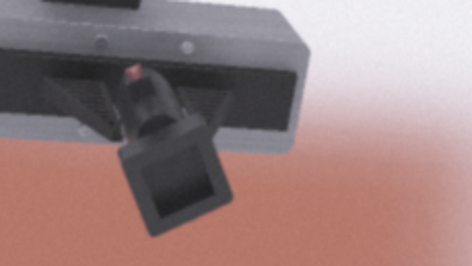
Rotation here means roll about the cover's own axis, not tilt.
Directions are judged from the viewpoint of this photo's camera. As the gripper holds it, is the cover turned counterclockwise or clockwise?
counterclockwise
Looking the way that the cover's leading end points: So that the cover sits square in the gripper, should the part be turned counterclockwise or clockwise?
counterclockwise
